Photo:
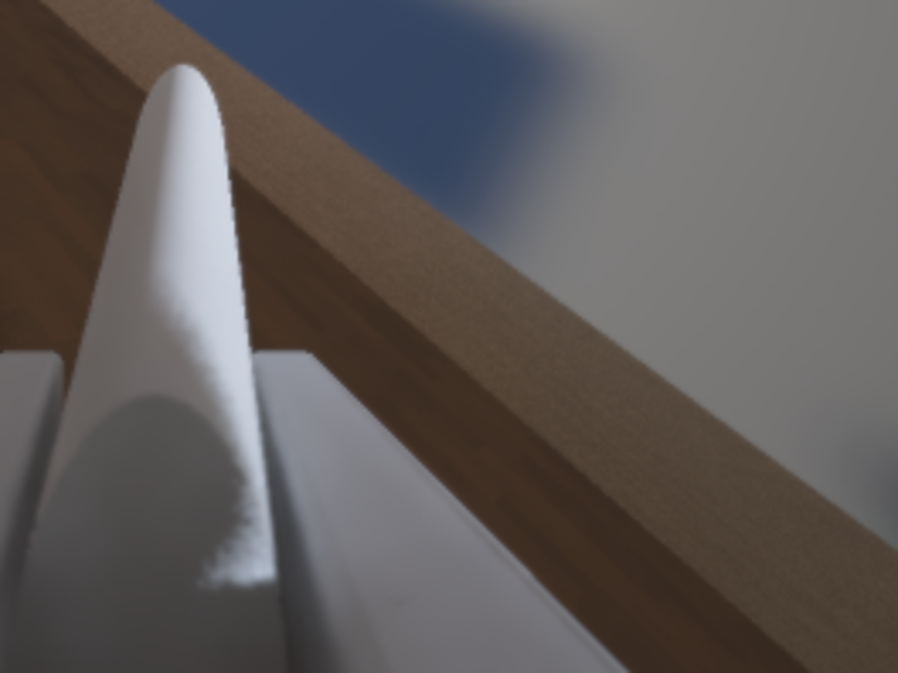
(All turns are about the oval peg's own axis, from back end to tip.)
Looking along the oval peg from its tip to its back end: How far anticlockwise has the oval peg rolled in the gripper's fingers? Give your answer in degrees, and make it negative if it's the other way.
3.2
